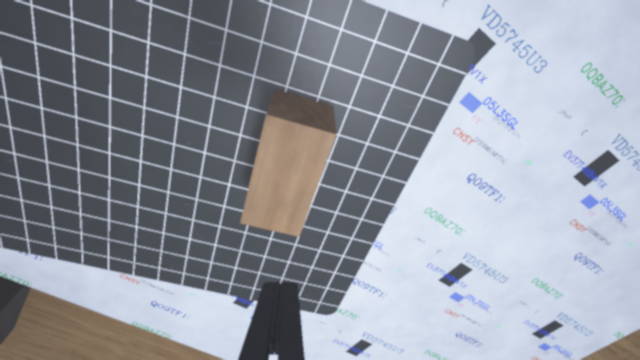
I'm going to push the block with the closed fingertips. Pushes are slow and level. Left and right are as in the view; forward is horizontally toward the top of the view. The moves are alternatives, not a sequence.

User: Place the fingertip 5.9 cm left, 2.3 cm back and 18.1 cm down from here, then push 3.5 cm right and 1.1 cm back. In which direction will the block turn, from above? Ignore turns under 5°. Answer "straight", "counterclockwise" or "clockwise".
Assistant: clockwise

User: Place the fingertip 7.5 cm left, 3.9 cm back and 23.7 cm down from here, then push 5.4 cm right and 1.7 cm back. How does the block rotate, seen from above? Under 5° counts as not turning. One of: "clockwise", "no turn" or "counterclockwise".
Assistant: no turn

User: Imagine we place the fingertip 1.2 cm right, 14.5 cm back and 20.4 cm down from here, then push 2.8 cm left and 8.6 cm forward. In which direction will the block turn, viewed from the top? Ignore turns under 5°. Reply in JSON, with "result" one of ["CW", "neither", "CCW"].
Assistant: {"result": "CW"}

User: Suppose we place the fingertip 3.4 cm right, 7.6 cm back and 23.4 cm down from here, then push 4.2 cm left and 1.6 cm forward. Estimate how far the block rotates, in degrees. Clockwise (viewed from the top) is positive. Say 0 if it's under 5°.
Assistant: 0

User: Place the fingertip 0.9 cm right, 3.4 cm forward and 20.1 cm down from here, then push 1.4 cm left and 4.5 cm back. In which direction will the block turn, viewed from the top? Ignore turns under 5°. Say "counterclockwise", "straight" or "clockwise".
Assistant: straight

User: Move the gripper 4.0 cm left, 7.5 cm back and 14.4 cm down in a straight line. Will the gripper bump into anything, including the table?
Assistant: No.

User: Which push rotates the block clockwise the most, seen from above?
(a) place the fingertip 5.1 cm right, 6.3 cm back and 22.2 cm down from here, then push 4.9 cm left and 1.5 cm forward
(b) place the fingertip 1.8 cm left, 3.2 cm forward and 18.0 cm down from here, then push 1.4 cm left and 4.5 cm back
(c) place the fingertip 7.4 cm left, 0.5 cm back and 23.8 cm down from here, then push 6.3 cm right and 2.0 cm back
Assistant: (c)
